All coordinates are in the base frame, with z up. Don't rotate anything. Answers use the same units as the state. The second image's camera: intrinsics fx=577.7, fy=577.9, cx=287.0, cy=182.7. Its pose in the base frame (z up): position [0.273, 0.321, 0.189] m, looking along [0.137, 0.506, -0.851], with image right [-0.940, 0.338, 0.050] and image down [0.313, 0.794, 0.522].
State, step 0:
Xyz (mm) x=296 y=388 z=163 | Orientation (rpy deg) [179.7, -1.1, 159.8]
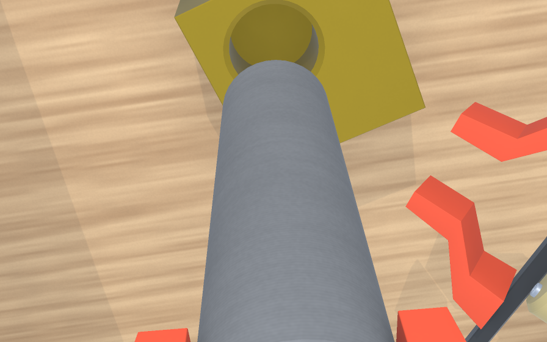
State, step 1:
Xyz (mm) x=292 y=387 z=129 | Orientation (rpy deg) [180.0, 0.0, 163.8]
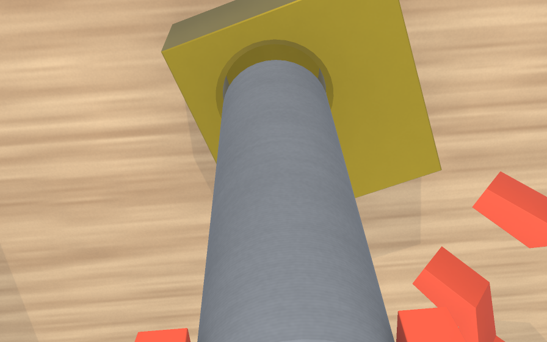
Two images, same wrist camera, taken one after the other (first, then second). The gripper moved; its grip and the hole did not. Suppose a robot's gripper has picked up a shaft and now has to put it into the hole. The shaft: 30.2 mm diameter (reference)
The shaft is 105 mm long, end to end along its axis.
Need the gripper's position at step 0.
x=296 y=388 z=163
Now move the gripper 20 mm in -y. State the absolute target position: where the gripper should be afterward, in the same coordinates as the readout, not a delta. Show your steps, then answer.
Now at x=292 y=387 z=129
Move by x=0 y=-20 z=0
x: 292 + 0 = 292
y: 387 - 20 = 367
z: 129 + 0 = 129
=> x=292 y=367 z=129
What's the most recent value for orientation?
[180.0, 0.0, 163.8]
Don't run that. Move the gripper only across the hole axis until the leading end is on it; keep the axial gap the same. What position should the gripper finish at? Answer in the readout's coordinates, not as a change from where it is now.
x=292 y=387 z=129
